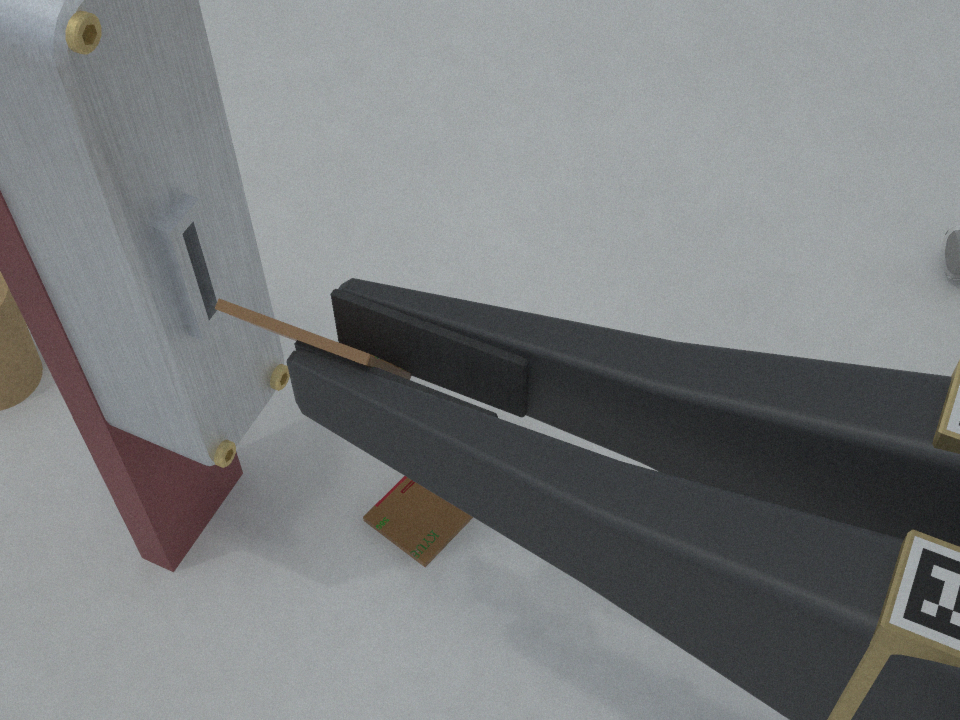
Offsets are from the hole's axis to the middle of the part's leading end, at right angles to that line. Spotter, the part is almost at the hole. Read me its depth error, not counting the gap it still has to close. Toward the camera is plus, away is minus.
+2.3 mm
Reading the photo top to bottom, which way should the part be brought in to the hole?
Toward the top
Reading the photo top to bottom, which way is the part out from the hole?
Toward the bottom
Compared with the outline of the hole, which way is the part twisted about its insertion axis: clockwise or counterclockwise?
It's twisted counterclockwise.
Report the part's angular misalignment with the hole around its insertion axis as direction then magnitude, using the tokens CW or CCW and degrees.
CCW 32
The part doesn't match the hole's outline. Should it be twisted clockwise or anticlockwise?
clockwise
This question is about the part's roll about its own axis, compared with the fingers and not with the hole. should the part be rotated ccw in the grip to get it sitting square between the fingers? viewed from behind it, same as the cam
no
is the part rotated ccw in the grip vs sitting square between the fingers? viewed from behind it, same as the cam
yes
